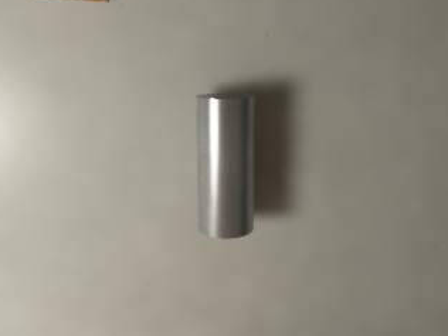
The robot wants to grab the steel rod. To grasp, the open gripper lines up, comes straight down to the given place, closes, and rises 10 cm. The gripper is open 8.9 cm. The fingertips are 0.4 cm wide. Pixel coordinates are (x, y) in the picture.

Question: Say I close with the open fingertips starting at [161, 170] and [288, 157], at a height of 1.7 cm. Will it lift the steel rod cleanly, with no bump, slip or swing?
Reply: Yes.
